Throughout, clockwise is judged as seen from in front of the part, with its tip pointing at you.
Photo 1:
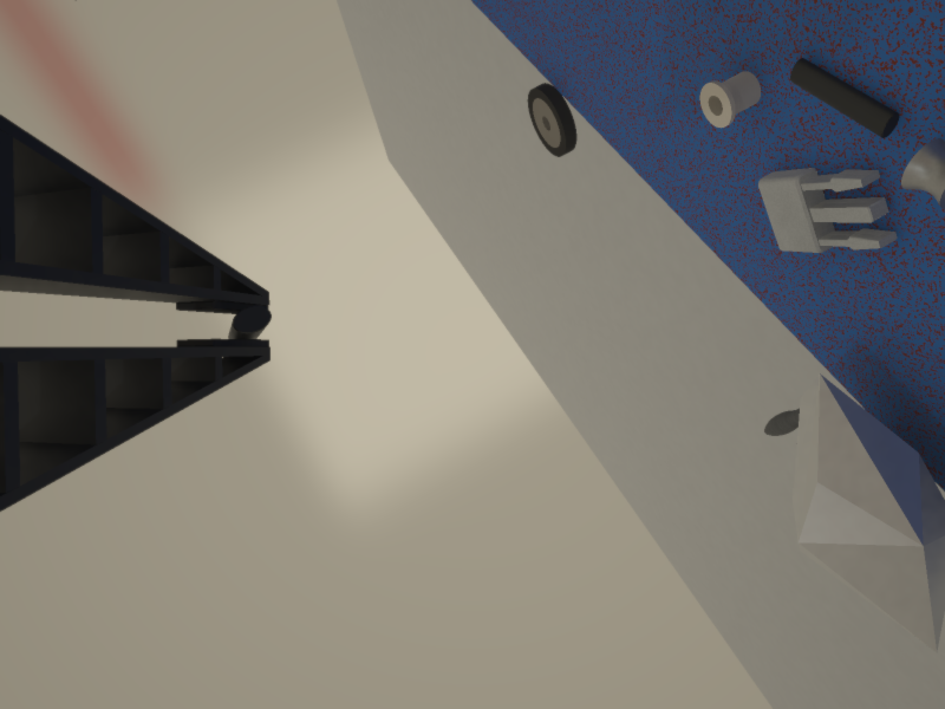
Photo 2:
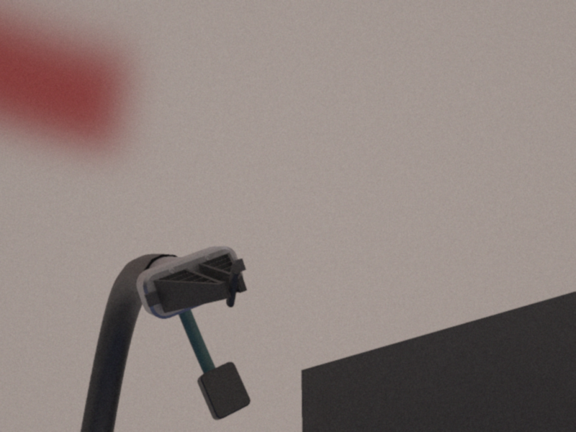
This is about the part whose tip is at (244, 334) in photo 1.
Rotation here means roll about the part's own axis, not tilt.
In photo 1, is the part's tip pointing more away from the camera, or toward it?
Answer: away

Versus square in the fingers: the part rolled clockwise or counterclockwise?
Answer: clockwise
